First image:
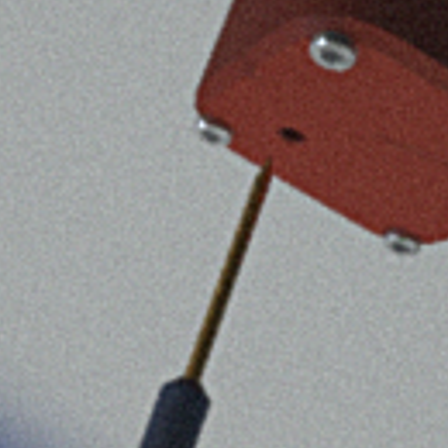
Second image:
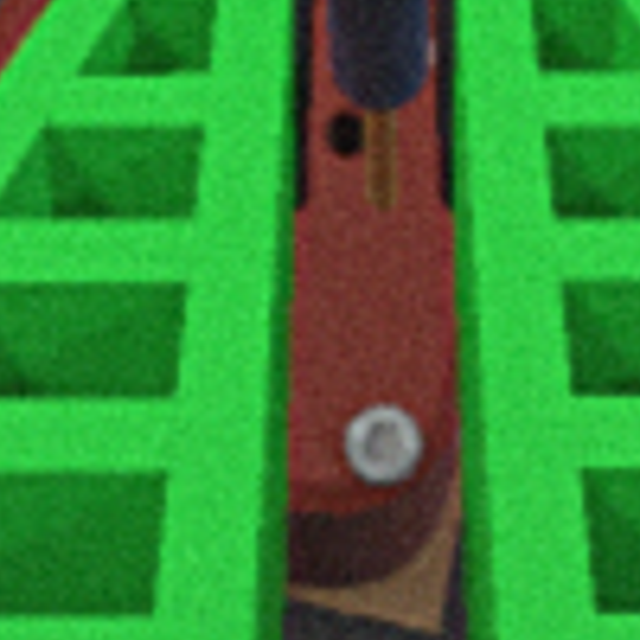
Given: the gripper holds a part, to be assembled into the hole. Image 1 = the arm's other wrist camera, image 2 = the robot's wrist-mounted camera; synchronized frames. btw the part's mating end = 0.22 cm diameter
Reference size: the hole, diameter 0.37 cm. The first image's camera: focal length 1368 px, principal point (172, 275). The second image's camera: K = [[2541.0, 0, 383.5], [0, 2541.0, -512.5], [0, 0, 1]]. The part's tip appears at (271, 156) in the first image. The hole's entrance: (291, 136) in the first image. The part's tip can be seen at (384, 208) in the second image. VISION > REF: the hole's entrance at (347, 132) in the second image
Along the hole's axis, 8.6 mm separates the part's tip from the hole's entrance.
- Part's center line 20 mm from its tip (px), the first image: (221, 295)
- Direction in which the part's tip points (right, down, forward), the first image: [0.33, -0.88, 0.35]
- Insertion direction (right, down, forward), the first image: [0.33, -0.86, 0.38]
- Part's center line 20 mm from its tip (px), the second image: (381, 127)
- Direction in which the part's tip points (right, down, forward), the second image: [0.01, 0.52, 0.85]
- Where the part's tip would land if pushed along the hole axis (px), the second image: (383, 236)
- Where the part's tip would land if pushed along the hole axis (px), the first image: (291, 101)
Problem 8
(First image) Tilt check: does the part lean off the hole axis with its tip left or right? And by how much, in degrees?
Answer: 0°
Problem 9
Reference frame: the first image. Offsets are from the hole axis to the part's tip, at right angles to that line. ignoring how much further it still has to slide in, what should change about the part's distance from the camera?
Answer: make it farther
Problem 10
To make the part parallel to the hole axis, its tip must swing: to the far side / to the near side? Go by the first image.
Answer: Far side
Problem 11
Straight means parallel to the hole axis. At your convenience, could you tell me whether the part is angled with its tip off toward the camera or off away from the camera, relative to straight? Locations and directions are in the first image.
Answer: Toward
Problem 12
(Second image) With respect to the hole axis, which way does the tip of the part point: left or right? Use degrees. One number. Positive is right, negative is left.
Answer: 1
